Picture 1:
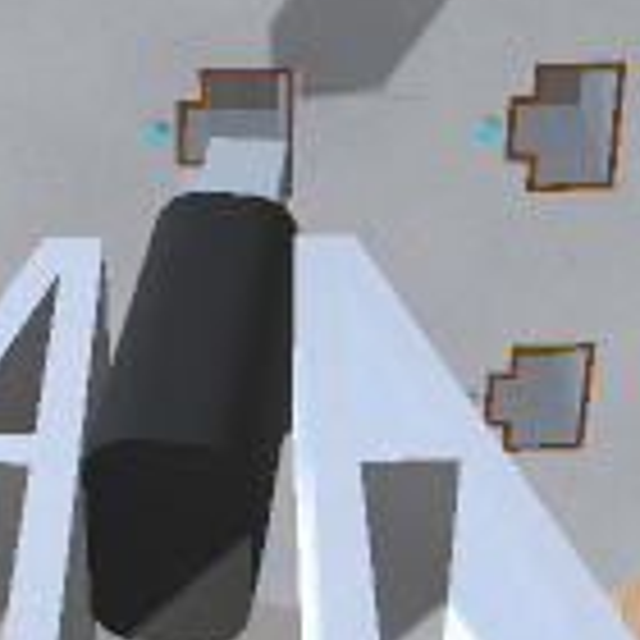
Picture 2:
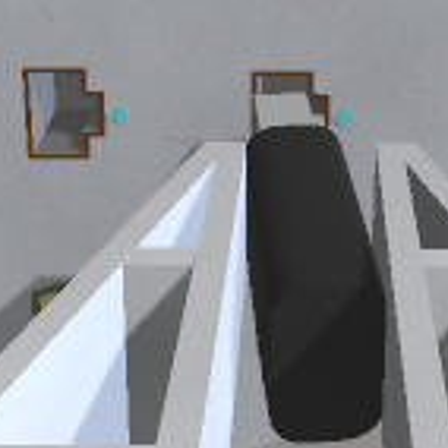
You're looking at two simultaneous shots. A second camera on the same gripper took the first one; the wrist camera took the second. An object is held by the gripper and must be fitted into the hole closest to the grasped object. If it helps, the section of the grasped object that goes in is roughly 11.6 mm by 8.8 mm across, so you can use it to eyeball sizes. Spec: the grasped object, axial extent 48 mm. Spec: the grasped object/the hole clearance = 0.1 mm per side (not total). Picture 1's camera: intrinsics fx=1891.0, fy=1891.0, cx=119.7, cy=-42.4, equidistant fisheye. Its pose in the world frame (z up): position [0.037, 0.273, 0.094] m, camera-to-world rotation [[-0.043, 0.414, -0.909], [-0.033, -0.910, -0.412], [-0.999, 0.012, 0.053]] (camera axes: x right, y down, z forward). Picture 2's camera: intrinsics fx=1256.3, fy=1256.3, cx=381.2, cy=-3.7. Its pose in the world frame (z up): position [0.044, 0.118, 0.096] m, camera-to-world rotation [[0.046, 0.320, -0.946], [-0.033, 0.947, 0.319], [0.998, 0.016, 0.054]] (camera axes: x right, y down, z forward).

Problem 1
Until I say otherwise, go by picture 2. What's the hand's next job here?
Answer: Tilt the object's tail end 7° to the left, pivoting on its tip. Shift the object 1 mm away from the viewer. Then slide it straight in.
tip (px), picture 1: [249, 196]
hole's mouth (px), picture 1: [247, 133]
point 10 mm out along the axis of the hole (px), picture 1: [248, 191]
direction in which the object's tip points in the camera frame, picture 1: [0.17, -0.38, 0.91]
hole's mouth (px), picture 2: [281, 116]
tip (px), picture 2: [279, 133]
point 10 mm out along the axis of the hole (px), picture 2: [279, 148]
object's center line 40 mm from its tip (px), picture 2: [318, 317]
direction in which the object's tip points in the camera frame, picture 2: [-0.17, -0.36, 0.92]
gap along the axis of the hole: 9 mm
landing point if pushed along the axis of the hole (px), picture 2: [281, 106]
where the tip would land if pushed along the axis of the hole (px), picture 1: [247, 147]
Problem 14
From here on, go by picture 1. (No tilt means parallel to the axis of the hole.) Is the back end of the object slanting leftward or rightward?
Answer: It slants leftward.
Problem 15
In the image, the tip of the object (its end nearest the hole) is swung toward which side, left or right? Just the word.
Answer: right
